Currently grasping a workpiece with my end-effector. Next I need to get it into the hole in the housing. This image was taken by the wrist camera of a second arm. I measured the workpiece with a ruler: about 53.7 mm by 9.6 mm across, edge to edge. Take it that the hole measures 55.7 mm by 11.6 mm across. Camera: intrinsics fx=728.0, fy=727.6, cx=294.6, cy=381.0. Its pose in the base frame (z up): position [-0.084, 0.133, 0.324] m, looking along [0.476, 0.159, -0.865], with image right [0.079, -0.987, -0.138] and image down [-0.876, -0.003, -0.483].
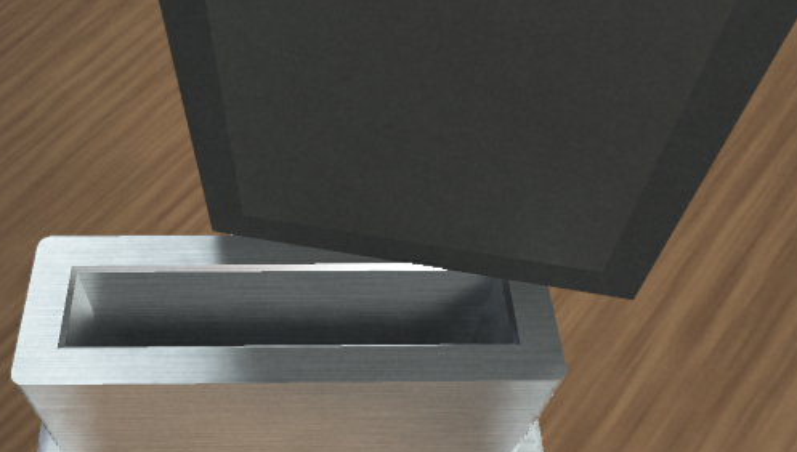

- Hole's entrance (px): (289, 304)
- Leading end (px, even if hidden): (418, 239)
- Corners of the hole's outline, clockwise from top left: (75, 269), (500, 266), (514, 340), (62, 344)
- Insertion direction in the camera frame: [0.00, 0.49, 0.87]
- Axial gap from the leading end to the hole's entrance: 1.8 mm
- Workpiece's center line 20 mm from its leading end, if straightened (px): (446, 116)
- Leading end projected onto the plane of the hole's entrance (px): (416, 248)
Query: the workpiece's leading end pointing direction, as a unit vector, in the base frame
[-0.02, 0.08, -1.00]
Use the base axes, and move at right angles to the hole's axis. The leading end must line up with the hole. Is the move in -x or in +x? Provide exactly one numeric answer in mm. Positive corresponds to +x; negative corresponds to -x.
-10.4
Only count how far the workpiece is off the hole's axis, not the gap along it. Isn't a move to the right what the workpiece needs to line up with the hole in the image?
No
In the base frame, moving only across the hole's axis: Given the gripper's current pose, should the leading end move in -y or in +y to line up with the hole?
+y
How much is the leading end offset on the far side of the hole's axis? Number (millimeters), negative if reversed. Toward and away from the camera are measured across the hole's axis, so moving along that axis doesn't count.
11.3
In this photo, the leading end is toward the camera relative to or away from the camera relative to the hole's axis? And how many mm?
Away, 11.3 mm
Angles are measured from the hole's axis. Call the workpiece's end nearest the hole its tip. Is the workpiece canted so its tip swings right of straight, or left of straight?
Right
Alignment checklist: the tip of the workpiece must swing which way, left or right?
left
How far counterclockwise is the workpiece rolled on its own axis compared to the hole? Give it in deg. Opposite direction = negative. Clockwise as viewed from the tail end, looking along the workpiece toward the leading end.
-15
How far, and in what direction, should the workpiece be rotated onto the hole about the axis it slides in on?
15 degrees counterclockwise
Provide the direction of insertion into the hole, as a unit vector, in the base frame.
[-0.02, 0.14, -0.99]
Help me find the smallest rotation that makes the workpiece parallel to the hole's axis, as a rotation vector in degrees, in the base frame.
[3, 0, 0]
